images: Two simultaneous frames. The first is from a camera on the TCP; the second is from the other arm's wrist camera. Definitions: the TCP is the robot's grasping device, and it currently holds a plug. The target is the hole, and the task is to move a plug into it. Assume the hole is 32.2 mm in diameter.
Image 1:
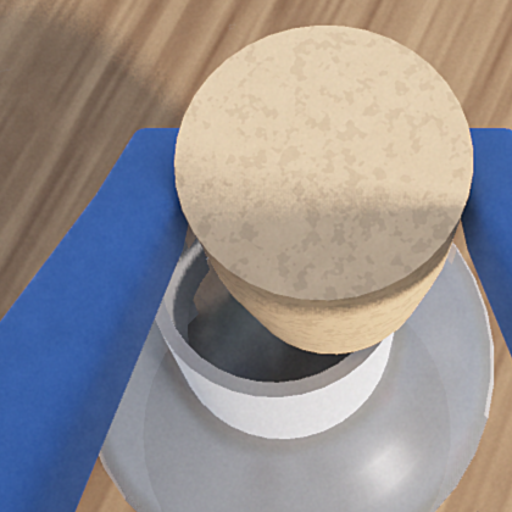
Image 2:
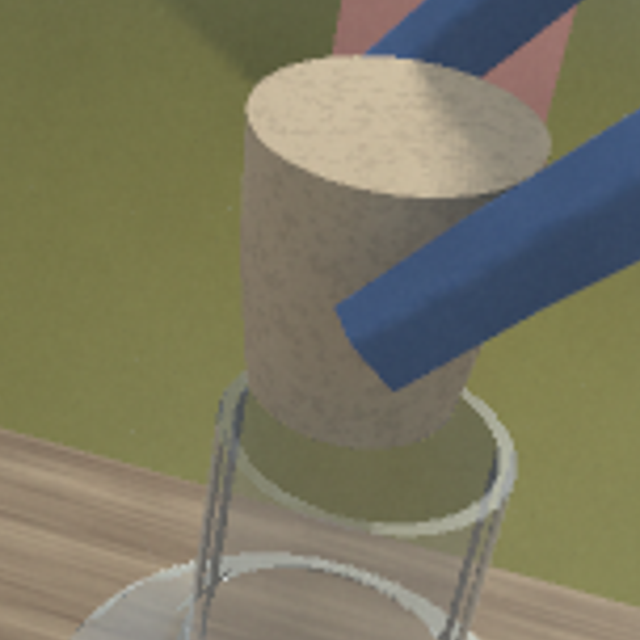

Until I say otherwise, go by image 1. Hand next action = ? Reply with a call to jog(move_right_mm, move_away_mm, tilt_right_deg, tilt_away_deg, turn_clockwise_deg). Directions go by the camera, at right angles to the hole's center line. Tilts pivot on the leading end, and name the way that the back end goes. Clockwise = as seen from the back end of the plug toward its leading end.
jog(-8.0, 0.2, 2, -2, 0)
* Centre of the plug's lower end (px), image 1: (332, 259)
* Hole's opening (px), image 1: (275, 266)
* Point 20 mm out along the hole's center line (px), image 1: (269, 221)
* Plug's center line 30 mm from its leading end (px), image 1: (325, 176)
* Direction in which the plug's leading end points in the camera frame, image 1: [0.04, 0.44, 0.90]
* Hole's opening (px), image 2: (365, 433)
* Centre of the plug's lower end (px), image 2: (351, 379)
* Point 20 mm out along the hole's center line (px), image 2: (396, 294)
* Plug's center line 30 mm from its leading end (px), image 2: (388, 169)
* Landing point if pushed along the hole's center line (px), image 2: (347, 393)
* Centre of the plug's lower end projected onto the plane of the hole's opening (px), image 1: (332, 264)
